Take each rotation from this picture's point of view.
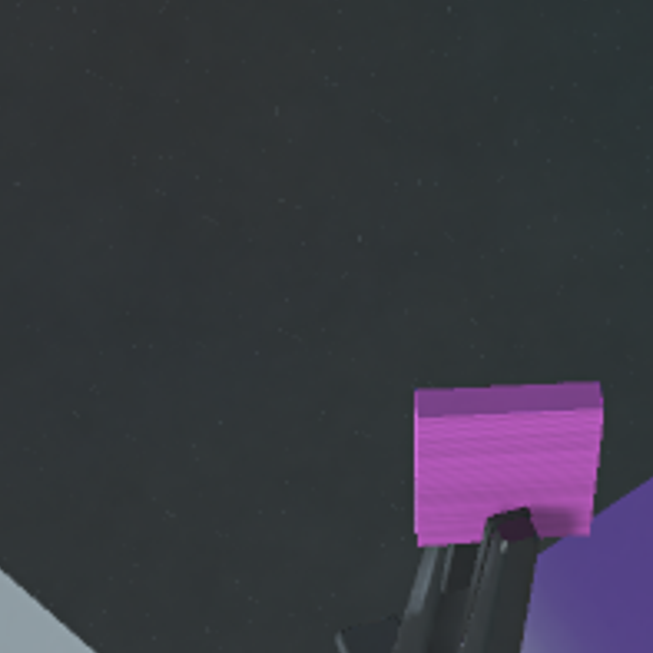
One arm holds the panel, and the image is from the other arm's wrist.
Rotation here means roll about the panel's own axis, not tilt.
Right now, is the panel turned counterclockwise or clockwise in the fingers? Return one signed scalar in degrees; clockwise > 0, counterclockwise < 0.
16.9
